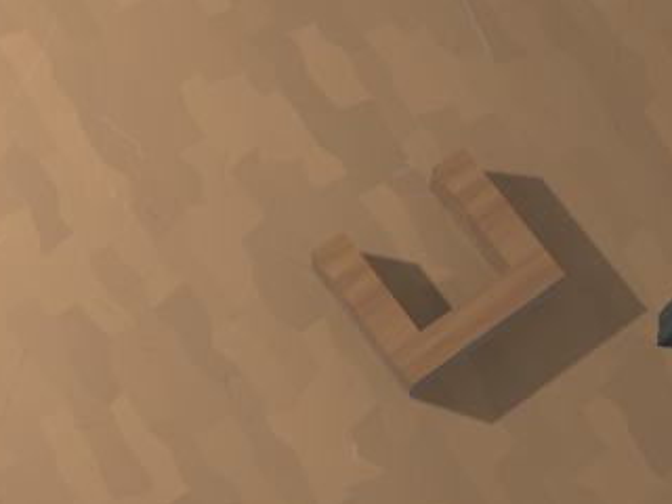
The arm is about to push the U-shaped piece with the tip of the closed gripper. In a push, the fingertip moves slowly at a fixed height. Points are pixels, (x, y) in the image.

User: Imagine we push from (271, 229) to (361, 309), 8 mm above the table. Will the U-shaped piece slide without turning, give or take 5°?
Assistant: No.
